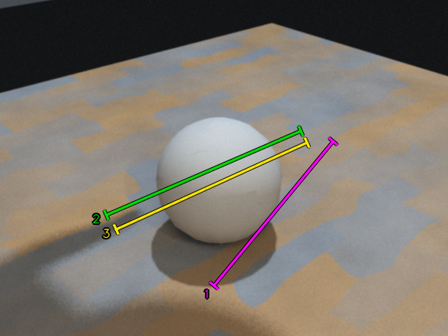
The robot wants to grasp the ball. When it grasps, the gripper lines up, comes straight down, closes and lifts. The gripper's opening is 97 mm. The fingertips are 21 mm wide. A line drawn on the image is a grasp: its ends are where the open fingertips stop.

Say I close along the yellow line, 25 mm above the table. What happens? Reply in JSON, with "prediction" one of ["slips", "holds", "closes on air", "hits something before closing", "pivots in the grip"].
{"prediction": "holds"}
